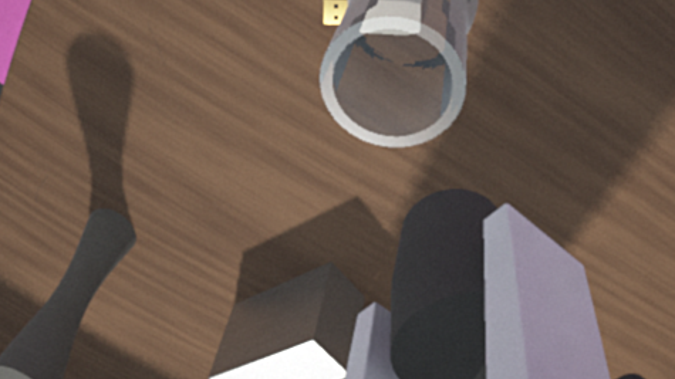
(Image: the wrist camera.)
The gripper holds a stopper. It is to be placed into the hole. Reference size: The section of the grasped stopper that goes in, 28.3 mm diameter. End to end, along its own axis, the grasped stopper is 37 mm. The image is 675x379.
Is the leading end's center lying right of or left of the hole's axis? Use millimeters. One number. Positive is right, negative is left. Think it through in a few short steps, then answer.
Leading end at (452, 231), hole at (392, 85)
Gap along the axis ≈ 27.2 mm
Pushed straight in, it lands at (455, 162)
Its miss has a component of 72.5 px right
Scale that way ≈ 4.07 px/mm
Offset = 72.5 / 4.07 = 17.8 mm
Answer: 17.8

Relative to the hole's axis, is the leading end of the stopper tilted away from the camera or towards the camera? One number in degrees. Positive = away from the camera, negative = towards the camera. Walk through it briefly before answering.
Leading end at (452, 231)
30 mm back along its center line: (469, 327)
If it were straight, that would be at (448, 332)
The difference has a component of 6.4 px towards the camera
At about 3.56 px/mm, that's 6.4 / 3.56 = 1.8 mm
Its back end leans asin(1.8 / 30) = 3° that way, so its leading end points away from the camera
Answer: 3

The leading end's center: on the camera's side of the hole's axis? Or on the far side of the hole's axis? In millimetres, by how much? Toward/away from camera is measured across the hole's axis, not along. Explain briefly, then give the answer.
Leading end at (452, 231), hole at (392, 85)
Gap along the axis ≈ 27.2 mm
Pushed straight in, it lands at (455, 162)
Its miss has a component of 69.1 px away from the camera
Scale that way ≈ 3.49 px/mm
Offset = 69.1 / 3.49 = 19.8 mm
Answer: 19.8 mm to the far side

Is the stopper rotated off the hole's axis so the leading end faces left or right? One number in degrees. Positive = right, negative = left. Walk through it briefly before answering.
Leading end at (452, 231)
30 mm back along its center line: (469, 327)
If it were straight, that would be at (448, 332)
The difference has a component of 19.8 px right
At about 5.34 px/mm, that's 19.8 / 5.34 = 3.7 mm
Its back end leans asin(3.7 / 30) = 7° that way, so its leading end points left
Answer: -7

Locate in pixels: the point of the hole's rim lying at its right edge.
(452, 92)

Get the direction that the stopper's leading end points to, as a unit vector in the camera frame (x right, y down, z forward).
[-0.12, -0.49, 0.86]
